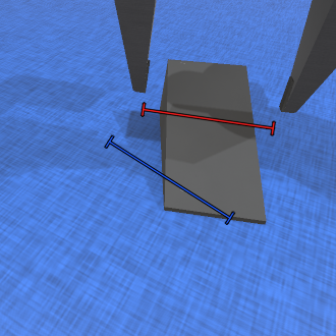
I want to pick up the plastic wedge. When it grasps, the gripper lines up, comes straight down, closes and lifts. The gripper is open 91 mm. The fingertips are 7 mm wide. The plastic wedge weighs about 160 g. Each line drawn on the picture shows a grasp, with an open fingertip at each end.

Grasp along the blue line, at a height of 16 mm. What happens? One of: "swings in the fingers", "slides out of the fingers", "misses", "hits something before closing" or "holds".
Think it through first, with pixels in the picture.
Open fingertips: [109, 141] and [230, 218]
Way in: clear.
Between the pads: nothing. They close 8 mm short of it.
Answer: misses
